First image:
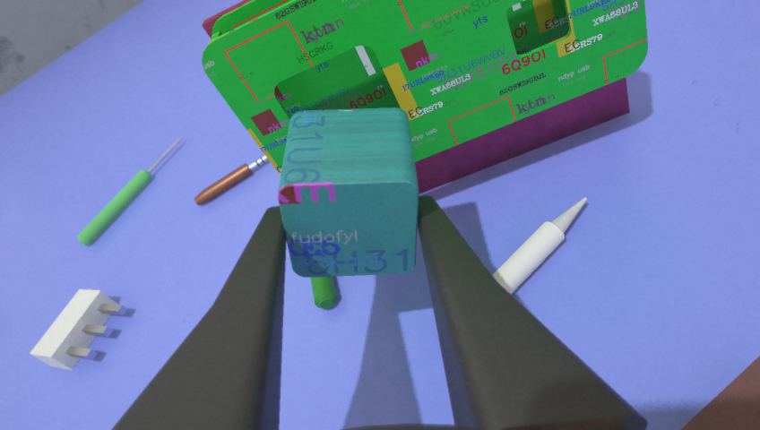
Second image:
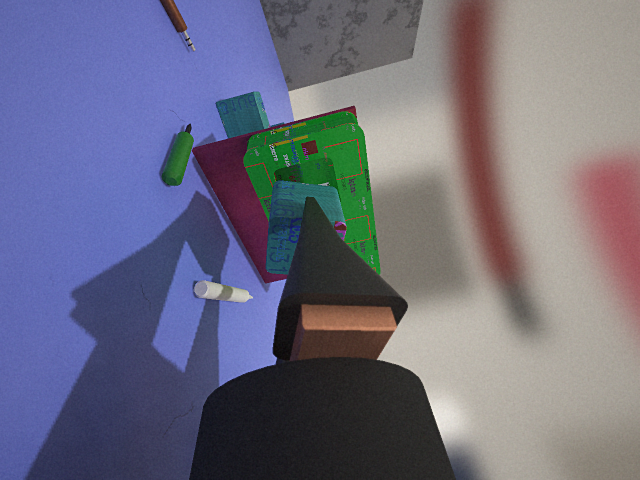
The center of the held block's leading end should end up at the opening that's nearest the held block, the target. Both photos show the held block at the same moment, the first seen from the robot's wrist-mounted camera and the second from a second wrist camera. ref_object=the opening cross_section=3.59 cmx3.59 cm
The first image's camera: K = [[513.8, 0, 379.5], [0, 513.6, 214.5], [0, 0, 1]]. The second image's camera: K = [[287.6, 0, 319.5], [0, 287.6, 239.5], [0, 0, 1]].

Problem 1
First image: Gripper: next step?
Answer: Swing the held block's rear end 3 degrees right, pivoting on its leading end. Twist it 22 degrees counterclockwise, as seen from its rear end. Shift the held block 0.002 m left and 0.005 m to the near side. Then guide it straight in.

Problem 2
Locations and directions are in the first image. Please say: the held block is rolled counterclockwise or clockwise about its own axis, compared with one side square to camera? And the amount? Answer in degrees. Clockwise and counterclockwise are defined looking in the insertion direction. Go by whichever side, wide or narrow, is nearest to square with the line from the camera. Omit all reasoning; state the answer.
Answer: Counterclockwise, 3 degrees
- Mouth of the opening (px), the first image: (342, 109)
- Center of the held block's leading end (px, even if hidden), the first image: (351, 157)
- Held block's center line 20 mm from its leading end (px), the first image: (351, 199)
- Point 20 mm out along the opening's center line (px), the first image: (345, 141)
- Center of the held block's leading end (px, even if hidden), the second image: (302, 211)
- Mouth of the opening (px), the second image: (308, 188)
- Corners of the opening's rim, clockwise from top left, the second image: (271, 170), (331, 155), (341, 205), (289, 217)
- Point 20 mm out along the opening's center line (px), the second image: (310, 207)
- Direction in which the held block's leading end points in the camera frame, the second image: [-0.07, -0.62, 0.78]
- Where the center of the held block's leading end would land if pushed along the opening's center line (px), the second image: (300, 190)
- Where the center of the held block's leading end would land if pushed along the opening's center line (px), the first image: (348, 120)

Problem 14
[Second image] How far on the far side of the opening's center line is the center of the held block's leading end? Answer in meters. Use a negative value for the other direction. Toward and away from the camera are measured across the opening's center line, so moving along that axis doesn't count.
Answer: 0.001

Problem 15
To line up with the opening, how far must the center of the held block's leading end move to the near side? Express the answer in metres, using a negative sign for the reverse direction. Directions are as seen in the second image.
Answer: 0.001

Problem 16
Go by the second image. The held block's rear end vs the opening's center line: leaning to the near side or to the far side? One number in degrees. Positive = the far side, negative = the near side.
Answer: -3

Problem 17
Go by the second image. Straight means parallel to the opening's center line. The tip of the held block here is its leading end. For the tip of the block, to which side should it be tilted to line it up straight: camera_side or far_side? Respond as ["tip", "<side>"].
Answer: ["tip", "camera_side"]
